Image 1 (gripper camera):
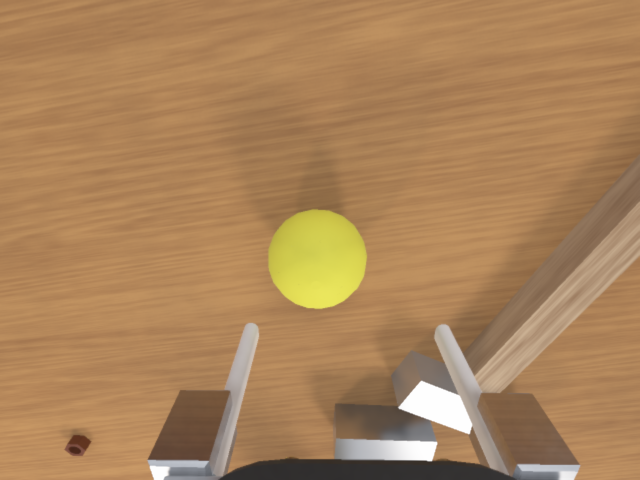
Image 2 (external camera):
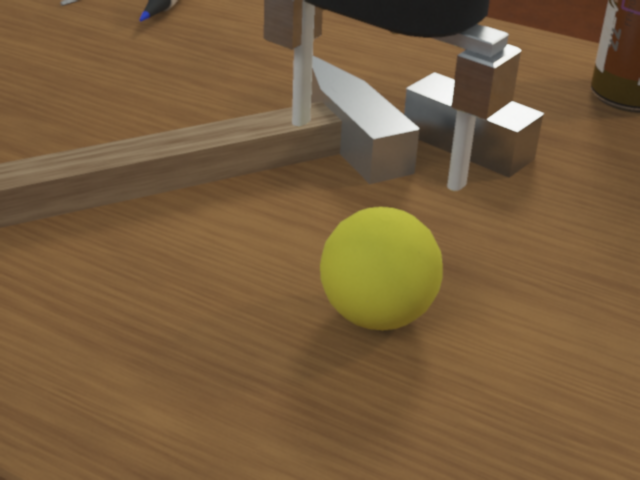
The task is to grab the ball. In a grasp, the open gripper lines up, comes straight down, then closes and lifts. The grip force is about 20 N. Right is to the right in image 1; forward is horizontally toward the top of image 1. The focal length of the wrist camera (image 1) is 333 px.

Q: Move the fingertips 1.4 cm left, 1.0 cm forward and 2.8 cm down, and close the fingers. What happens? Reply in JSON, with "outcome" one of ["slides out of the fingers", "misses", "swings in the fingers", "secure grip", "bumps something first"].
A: {"outcome": "slides out of the fingers"}

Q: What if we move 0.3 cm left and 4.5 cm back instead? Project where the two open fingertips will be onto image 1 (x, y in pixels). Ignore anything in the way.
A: (260, 401) and (414, 402)

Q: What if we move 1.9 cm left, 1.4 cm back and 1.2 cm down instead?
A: (226, 336) and (382, 337)

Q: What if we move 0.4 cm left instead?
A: (249, 329) and (423, 330)

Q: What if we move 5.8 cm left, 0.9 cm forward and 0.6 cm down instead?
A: (128, 303) and (299, 304)
